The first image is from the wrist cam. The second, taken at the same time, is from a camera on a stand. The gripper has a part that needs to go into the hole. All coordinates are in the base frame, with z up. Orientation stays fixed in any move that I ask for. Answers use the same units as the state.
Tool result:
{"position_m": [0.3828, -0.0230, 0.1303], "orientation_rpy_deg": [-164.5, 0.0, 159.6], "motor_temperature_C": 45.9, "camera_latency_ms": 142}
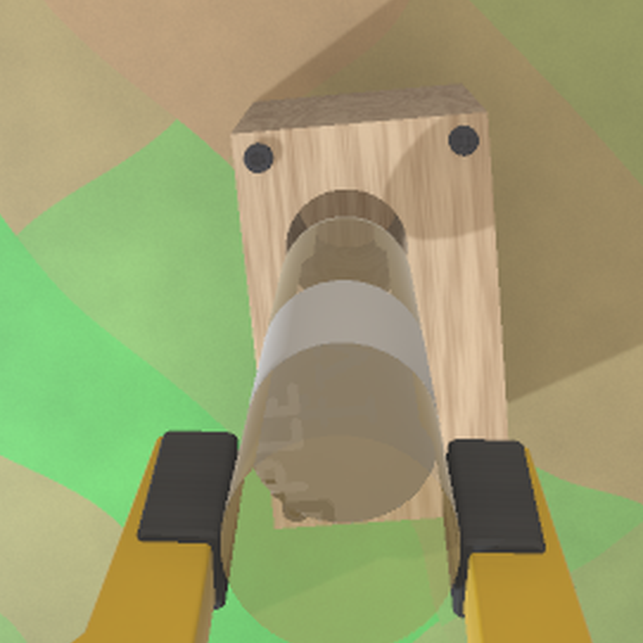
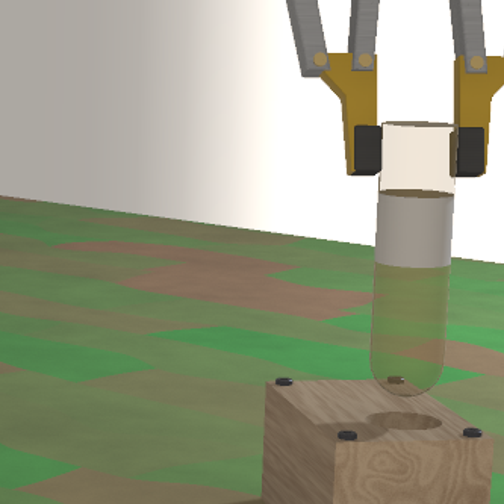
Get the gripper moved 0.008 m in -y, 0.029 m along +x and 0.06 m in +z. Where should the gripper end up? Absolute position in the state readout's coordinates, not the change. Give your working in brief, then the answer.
Now at [0.3828, -0.0230, 0.1303]
Move by [0.0290, -0.0080, 0.0600]
x: 0.3828 + 0.0290 = 0.4118
y: -0.0230 - 0.0080 = -0.0310
z: 0.1303 + 0.0600 = 0.1903
So: [0.4118, -0.0310, 0.1903]
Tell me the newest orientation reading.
[-164.5, 0.0, 159.6]
